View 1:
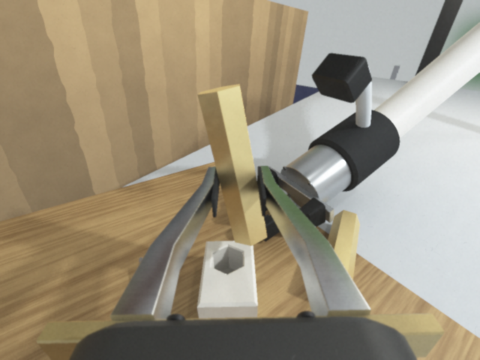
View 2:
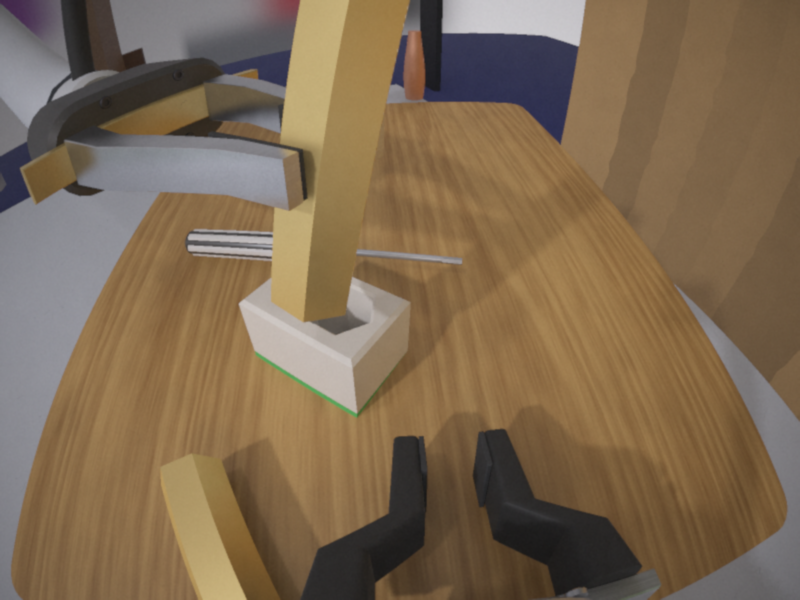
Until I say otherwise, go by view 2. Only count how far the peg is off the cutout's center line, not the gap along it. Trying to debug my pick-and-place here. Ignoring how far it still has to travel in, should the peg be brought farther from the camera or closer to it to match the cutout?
Farther
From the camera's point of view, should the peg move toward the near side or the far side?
Toward the far side.
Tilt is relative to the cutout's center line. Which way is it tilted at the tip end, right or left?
left
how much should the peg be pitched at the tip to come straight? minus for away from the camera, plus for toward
-3.1°
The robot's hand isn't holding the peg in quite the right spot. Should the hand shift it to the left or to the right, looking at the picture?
It should shift it to the right.
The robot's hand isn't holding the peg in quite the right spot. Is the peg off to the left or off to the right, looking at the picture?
It's off to the left.
